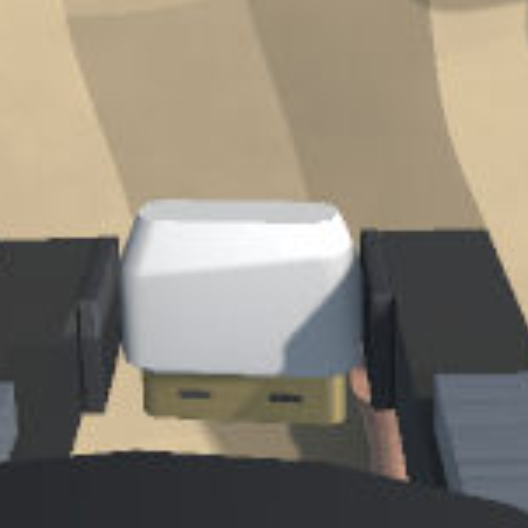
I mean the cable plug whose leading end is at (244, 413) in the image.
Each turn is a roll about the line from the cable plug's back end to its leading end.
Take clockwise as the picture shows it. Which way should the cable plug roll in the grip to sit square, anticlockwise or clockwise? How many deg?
8° anticlockwise

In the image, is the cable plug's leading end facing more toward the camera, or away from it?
away

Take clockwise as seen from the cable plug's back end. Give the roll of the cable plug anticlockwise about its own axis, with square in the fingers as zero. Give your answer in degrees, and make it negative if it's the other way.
-8
